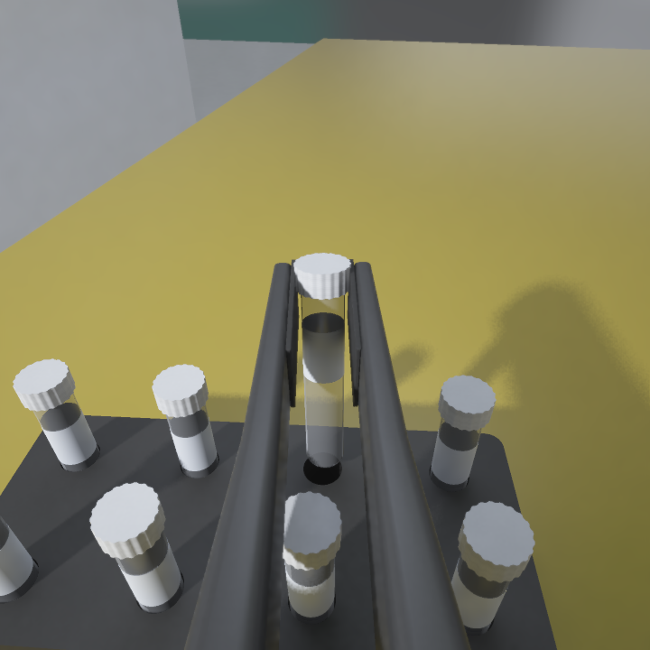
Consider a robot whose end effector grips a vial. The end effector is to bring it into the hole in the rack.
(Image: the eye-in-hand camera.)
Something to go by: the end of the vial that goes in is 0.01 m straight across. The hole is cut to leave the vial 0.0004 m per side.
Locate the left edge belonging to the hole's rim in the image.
[303, 468]
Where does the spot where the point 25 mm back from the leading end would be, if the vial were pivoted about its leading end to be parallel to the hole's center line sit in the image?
[324, 390]
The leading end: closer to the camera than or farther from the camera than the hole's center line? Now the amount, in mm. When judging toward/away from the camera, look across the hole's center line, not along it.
1.1 mm farther
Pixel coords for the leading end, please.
[325, 455]
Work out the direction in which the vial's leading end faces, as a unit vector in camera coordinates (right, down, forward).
[0.01, 0.88, 0.48]
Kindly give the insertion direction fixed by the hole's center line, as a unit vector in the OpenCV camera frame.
[0.01, 0.79, 0.62]
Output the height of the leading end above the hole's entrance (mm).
4.2
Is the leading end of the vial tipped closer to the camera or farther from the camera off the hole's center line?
Closer
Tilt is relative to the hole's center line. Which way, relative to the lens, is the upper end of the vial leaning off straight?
Away from the lens
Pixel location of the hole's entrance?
[322, 468]
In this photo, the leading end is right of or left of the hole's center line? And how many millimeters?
0.7 mm right
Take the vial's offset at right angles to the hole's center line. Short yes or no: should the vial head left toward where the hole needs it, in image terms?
Yes
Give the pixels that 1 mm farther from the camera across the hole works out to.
3.0
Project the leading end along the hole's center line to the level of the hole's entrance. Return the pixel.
[325, 464]
